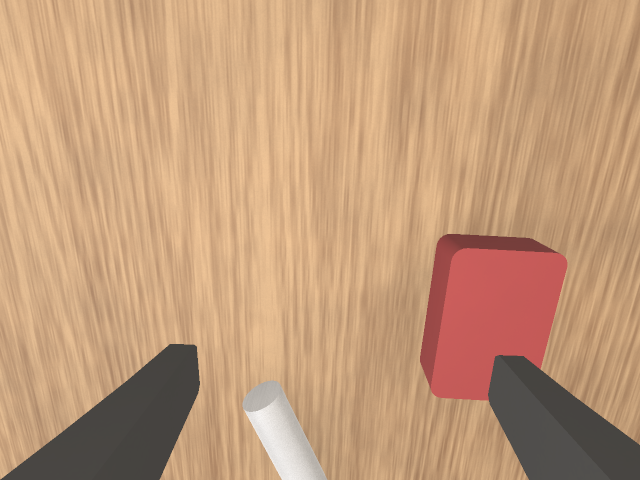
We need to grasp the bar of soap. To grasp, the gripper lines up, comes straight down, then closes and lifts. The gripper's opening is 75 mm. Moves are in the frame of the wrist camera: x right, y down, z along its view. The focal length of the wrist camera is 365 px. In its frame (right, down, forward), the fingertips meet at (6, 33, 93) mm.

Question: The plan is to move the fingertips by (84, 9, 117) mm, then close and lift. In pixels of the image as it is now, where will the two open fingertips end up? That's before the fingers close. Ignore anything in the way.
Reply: (410, 311) and (541, 315)

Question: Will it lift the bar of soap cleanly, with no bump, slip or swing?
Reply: Yes

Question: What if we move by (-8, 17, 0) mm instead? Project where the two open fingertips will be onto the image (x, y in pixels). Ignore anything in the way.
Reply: (167, 432) and (459, 444)

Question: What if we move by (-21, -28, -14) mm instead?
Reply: (79, 258) and (424, 268)

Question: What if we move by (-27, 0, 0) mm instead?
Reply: (94, 365) and (385, 375)
